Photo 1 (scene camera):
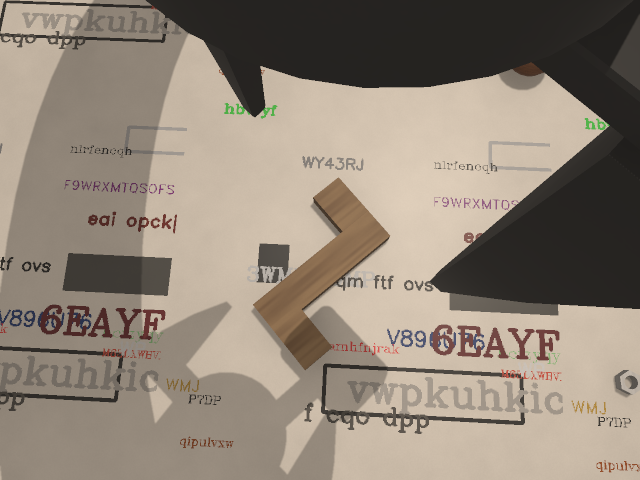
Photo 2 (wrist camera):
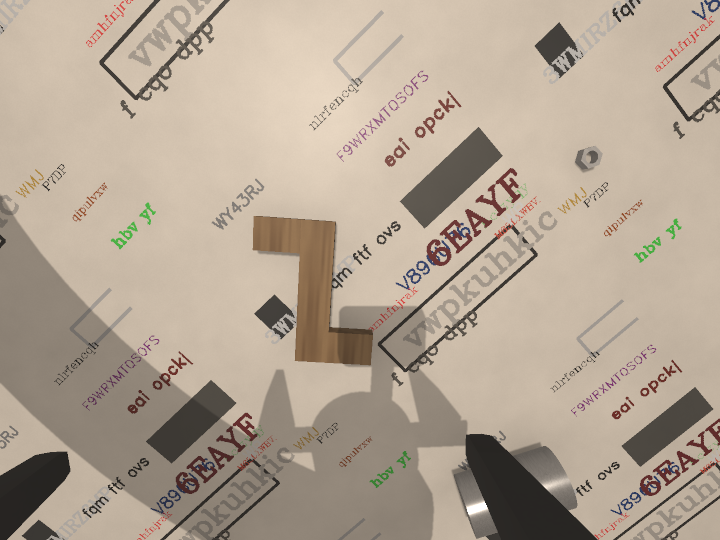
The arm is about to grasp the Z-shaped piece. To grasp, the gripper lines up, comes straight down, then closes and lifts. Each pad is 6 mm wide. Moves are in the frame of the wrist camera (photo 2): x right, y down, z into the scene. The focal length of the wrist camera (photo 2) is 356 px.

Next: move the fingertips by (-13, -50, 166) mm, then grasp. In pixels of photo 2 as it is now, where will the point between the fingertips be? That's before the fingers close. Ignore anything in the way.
(312, 252)

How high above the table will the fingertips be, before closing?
5 mm

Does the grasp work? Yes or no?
Yes
